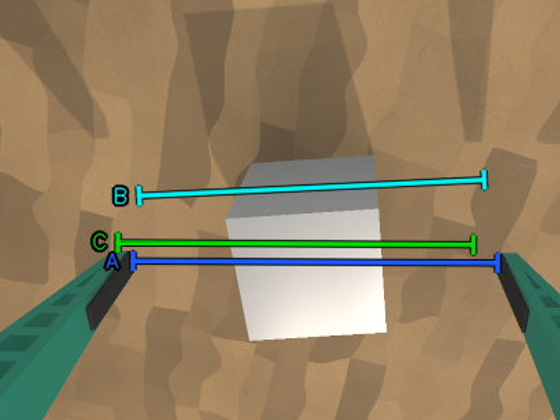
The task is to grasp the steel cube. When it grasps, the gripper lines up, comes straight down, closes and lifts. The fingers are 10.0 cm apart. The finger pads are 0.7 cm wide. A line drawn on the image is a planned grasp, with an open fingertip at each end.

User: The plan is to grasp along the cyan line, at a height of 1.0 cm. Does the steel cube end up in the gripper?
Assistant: Yes.
